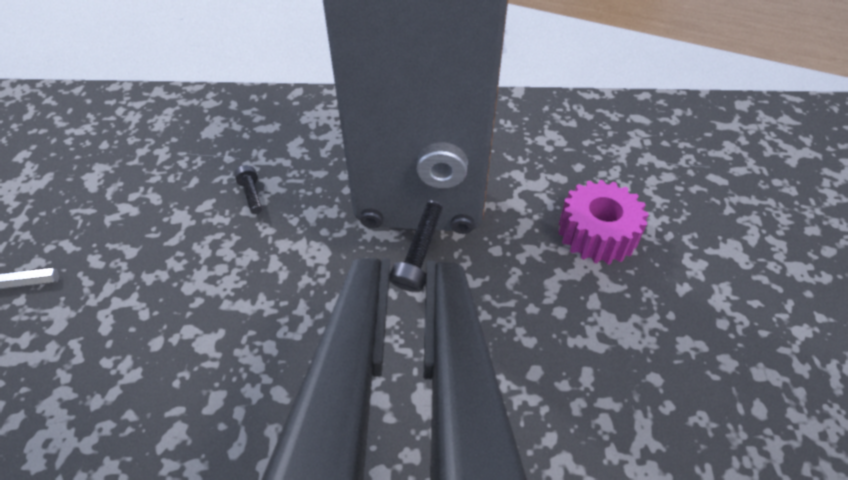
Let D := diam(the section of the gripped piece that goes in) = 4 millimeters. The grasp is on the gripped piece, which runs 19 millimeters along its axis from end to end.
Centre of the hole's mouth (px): (441, 171)
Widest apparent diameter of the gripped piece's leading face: 18 px
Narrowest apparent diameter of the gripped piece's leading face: 8 px
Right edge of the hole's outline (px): (452, 172)
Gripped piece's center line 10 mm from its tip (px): (420, 245)
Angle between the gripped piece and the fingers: 25.4 degrees
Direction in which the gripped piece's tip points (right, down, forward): [0.32, -0.86, 0.38]
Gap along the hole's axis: 18 mm
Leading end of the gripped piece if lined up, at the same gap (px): (436, 226)
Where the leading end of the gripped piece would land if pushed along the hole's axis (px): (440, 149)
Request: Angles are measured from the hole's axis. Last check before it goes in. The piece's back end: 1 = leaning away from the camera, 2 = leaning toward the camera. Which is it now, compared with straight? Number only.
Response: 1
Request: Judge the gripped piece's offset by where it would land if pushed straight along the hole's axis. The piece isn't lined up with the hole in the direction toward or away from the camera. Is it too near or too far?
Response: Too near
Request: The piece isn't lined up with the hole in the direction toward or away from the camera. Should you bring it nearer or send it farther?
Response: Farther
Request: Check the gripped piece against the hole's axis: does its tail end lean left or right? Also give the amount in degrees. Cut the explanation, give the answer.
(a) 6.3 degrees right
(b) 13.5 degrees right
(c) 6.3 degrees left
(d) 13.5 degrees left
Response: d
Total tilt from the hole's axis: 20.5 degrees
